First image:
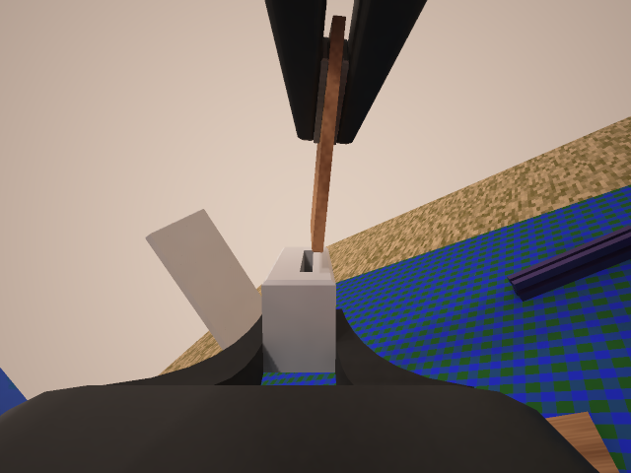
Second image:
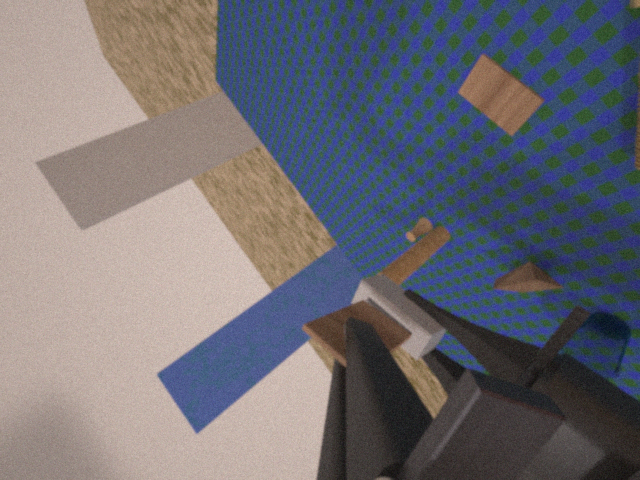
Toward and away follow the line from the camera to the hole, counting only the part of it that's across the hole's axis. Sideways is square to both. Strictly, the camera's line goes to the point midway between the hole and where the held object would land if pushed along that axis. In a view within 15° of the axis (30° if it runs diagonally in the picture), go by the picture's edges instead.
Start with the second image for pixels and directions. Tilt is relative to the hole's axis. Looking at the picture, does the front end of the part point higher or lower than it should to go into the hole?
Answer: higher
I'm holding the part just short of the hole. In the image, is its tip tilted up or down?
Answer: Up
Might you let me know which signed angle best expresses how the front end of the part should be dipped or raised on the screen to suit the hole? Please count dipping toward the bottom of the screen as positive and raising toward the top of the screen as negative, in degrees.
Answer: +3°
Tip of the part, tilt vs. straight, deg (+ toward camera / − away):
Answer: -8°
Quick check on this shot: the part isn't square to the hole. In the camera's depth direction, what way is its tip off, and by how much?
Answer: Away from the camera, 8°
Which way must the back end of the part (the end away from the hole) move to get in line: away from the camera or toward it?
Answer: Away from the camera
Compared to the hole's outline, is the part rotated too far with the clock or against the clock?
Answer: against
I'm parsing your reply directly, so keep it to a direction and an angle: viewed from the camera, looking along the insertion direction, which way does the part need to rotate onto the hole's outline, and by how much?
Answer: clockwise 2°
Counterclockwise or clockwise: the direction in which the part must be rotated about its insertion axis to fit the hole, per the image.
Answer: clockwise
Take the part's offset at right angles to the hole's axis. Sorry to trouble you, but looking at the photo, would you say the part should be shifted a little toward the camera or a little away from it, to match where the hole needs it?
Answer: away
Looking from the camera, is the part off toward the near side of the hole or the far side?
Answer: Near side
